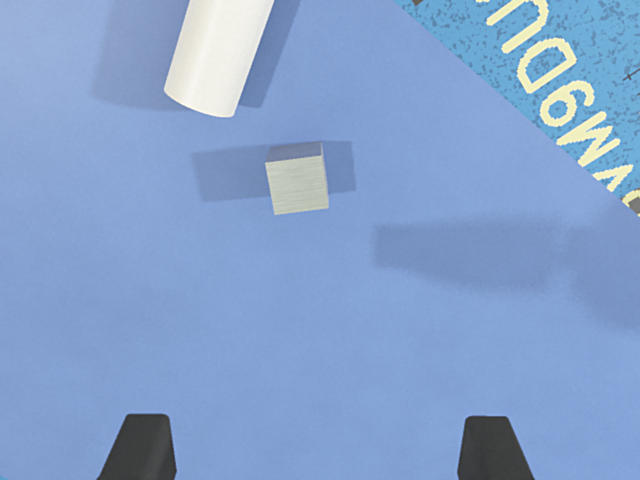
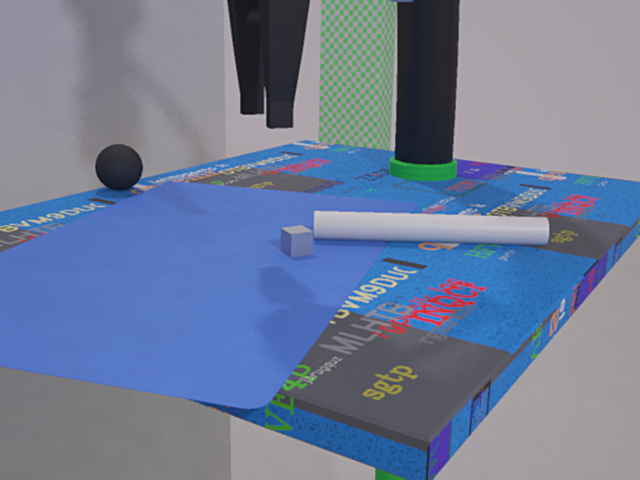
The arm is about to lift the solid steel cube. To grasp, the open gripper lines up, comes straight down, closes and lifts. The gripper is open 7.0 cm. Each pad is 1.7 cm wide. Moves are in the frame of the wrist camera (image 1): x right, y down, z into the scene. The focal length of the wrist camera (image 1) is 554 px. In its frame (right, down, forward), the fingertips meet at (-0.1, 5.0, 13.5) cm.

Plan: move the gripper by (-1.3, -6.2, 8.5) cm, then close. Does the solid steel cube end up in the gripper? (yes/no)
yes
